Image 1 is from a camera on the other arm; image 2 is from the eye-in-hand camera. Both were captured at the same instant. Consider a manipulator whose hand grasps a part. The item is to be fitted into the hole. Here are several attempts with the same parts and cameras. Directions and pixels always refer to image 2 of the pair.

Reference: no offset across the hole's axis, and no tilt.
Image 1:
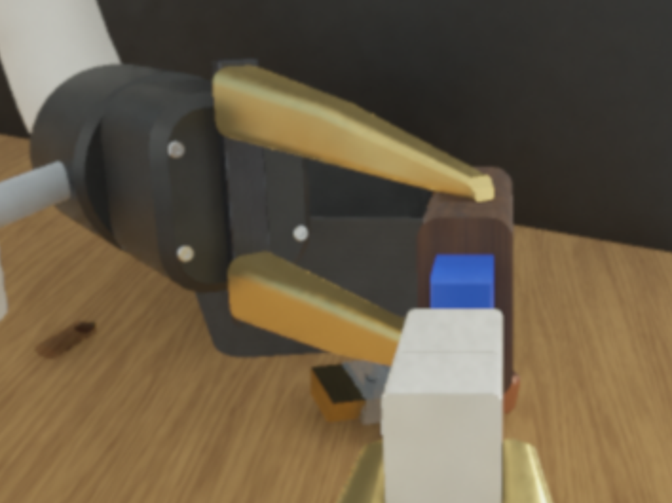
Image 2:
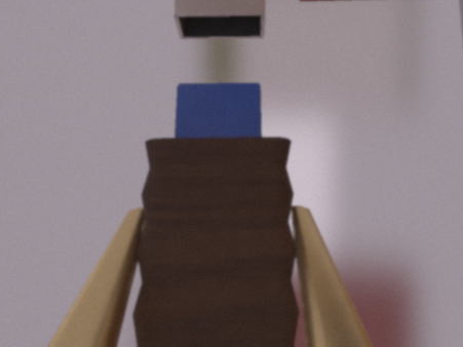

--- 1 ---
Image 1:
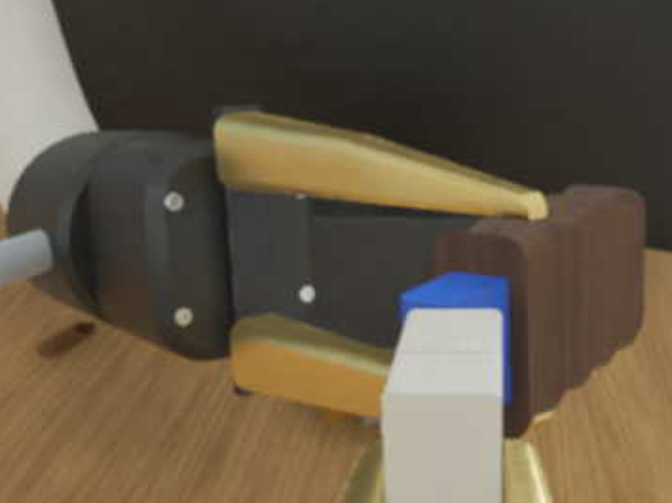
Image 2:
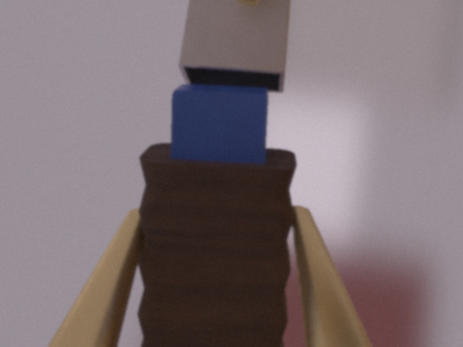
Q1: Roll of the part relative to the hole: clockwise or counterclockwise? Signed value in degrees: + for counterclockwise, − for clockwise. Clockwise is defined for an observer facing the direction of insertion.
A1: -2

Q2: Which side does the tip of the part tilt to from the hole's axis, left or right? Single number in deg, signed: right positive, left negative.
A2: -5

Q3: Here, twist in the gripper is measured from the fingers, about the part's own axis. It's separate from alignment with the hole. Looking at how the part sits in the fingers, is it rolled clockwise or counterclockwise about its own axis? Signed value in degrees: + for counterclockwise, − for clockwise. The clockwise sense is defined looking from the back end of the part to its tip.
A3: 3

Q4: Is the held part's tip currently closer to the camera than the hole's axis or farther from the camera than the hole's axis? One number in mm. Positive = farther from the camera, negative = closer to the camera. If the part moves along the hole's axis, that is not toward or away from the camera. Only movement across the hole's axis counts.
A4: -4.3
